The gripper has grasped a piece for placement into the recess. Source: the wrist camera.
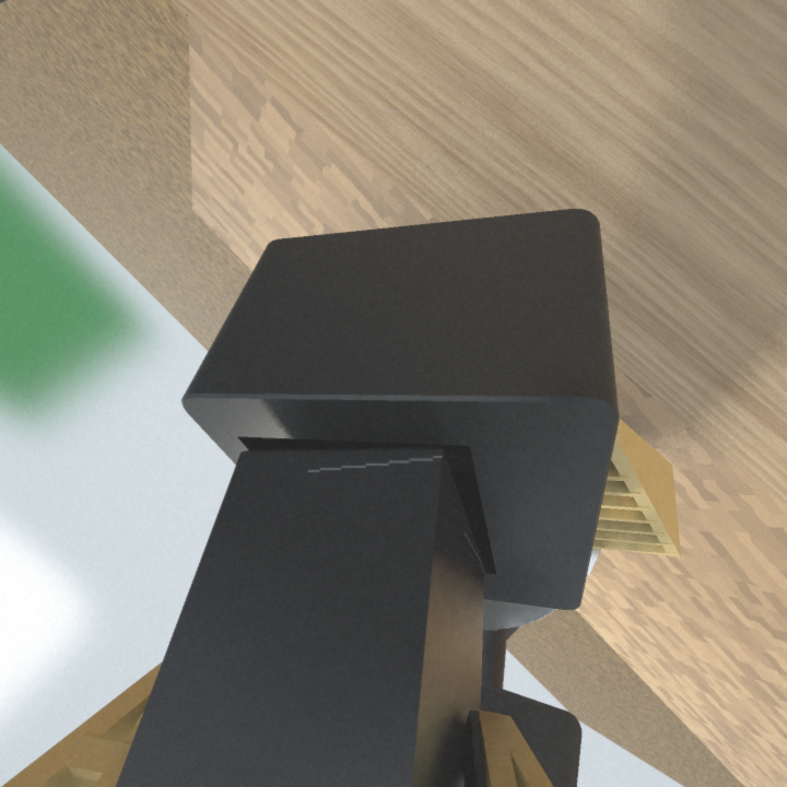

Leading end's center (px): (381, 513)
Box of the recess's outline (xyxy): [236, 436, 496, 574]
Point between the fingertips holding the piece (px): (337, 700)
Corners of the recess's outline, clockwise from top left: (236, 436), (469, 445), (496, 574), (339, 555)
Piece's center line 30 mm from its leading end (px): (346, 727)
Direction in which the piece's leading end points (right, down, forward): [0.15, -0.80, 0.59]
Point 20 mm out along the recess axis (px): (361, 634)
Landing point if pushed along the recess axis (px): (384, 500)
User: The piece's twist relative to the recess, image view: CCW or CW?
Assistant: CCW
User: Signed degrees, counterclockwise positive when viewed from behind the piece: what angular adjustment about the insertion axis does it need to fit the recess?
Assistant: -2
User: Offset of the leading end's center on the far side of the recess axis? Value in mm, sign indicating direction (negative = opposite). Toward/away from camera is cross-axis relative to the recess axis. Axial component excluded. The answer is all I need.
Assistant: -6.6
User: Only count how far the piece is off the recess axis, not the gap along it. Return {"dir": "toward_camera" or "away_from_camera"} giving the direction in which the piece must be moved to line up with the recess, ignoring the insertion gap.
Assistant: {"dir": "away_from_camera"}
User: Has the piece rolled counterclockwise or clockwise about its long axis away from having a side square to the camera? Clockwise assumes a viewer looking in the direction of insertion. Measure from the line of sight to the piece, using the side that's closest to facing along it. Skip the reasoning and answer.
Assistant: Counterclockwise
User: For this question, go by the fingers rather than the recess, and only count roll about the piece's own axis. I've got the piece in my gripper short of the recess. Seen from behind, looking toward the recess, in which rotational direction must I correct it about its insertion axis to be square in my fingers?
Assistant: Clockwise
